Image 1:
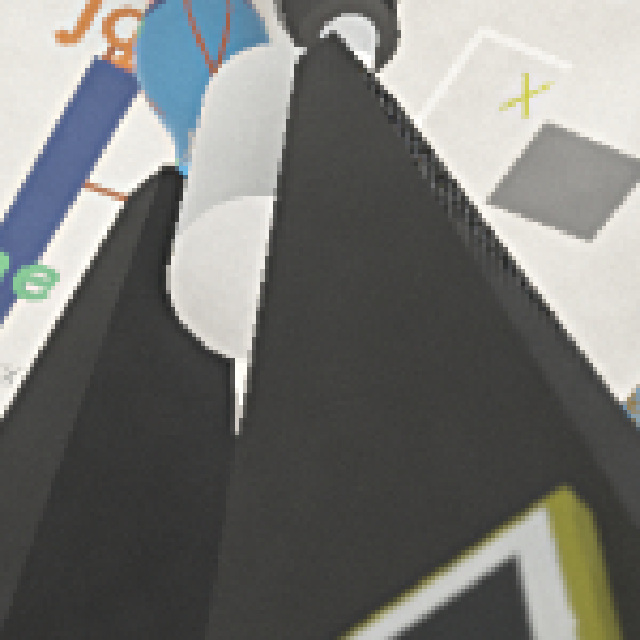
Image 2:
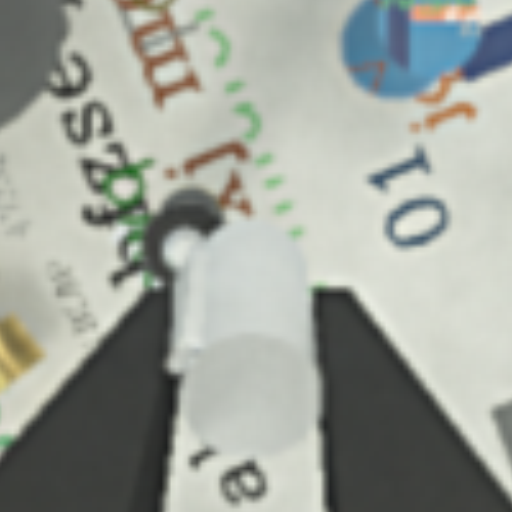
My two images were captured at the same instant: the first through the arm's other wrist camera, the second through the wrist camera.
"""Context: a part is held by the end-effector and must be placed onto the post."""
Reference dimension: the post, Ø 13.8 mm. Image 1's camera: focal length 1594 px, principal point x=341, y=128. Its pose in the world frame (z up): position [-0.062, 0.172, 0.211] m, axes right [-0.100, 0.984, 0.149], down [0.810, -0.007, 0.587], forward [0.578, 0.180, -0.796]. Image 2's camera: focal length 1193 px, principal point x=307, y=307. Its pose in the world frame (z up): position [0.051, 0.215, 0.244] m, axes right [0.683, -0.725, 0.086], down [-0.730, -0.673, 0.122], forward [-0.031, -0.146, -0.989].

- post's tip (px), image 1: x=355, y=65
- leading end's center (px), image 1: x=277, y=113
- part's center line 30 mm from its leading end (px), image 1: x=267, y=228
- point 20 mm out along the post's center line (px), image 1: x=385, y=171
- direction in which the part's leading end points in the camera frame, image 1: [-0.01, -0.38, 0.93]
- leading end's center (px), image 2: x=250, y=272
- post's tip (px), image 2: x=185, y=253
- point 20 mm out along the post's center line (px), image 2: x=183, y=264
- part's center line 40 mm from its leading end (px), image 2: x=251, y=394
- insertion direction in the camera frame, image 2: [-0.09, -0.12, 0.99]
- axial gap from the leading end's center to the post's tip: 3 mm
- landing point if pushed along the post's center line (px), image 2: x=250, y=271
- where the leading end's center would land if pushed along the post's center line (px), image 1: x=274, y=99

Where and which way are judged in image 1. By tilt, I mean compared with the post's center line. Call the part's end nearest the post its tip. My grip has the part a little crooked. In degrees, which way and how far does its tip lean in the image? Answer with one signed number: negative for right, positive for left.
-5°

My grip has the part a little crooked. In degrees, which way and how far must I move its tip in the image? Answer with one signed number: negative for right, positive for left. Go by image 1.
5°

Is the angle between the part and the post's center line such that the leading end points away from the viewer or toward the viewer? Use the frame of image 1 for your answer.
away

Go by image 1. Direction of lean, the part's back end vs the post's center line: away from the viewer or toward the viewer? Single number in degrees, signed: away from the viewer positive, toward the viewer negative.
-15

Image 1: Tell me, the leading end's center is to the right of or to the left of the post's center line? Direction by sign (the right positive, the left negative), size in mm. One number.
-10

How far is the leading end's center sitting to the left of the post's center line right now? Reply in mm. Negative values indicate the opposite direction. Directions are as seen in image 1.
10

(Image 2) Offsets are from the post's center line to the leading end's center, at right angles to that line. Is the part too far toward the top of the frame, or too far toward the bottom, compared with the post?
Too far toward the bottom

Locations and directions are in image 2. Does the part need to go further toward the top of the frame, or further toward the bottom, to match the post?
Further toward the top
